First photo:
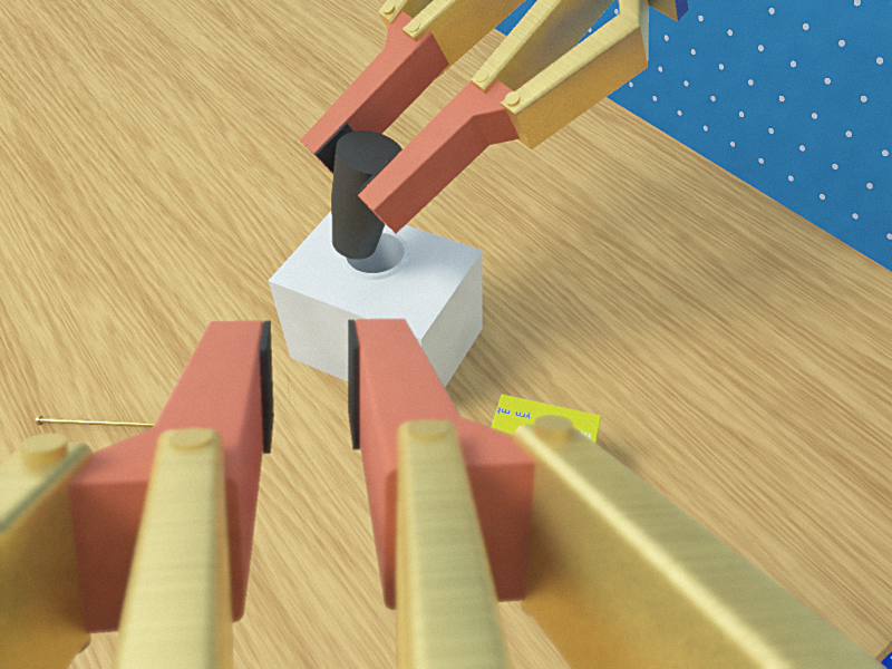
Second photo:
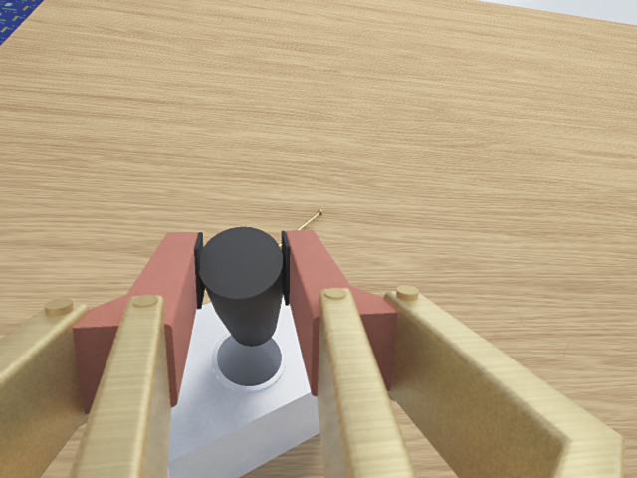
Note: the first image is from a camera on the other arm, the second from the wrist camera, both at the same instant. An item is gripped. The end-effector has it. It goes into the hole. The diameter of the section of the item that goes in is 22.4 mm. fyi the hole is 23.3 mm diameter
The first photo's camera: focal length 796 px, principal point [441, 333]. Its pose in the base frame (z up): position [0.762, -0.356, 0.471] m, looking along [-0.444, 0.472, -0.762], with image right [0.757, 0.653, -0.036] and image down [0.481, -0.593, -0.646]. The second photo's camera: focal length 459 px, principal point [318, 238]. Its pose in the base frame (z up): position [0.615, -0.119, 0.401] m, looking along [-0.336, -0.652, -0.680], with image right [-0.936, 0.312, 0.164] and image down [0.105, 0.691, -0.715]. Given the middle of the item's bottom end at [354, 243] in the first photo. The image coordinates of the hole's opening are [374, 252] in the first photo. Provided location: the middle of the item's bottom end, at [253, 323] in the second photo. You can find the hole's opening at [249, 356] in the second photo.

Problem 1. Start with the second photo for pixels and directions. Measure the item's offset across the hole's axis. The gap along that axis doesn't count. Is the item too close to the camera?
No.

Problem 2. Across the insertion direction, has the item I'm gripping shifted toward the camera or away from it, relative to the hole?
It has shifted away from the camera.

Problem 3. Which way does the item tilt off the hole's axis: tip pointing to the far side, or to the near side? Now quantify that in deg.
12° to the far side

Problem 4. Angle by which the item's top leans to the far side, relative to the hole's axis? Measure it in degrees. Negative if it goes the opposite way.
-12

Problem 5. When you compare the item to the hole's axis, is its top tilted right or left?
left

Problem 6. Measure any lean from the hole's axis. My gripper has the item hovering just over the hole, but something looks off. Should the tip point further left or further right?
Further left.

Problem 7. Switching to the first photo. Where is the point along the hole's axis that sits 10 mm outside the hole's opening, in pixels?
[372, 233]

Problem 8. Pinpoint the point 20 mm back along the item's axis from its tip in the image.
[361, 204]

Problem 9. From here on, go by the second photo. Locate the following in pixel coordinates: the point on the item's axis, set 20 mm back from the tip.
[248, 298]

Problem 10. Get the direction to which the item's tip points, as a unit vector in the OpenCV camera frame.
[-0.04, 0.56, 0.83]

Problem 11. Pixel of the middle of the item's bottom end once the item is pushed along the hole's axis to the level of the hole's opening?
[251, 337]

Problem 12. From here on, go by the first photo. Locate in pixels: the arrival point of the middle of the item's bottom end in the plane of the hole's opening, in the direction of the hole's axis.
[356, 260]

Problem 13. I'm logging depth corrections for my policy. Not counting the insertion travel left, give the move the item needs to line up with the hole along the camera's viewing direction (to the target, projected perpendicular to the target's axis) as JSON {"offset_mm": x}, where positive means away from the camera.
{"offset_mm": 3}

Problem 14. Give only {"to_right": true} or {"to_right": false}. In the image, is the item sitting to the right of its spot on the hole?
{"to_right": false}

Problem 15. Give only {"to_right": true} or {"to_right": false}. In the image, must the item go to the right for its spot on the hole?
{"to_right": true}
